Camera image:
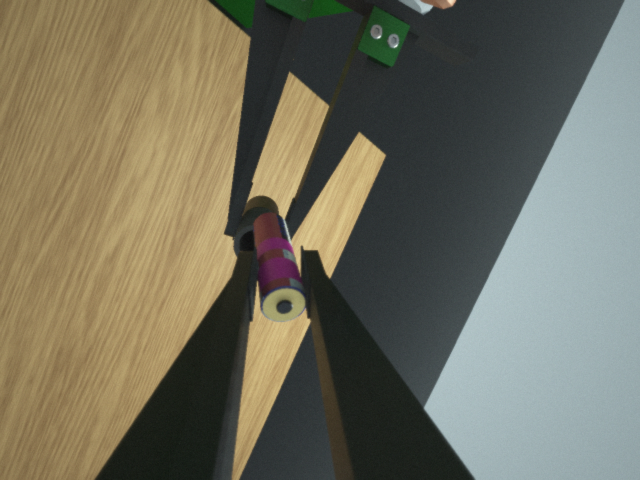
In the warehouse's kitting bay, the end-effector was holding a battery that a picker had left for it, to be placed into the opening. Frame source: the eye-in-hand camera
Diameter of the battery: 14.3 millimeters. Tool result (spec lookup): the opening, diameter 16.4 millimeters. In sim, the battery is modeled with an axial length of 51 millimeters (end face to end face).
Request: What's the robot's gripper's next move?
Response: Tilt the battery's tail end 7° left and 9° closer to the camera, pivoting on its tip. Move the battery 4.8 mm left and 12.2 mm farther from the camera. Then guide it straight in.

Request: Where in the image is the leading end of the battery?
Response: (269, 227)

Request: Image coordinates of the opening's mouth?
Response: (256, 246)

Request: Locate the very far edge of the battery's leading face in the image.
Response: (267, 241)

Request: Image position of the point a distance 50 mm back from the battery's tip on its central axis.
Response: (284, 305)

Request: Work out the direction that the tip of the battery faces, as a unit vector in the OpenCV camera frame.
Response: [-0.22, -0.51, 0.83]

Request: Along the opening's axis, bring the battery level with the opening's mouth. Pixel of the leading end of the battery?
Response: (269, 222)

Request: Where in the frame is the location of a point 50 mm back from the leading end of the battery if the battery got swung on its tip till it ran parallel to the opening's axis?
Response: (266, 283)

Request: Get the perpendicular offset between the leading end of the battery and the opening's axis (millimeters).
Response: 13.1 mm
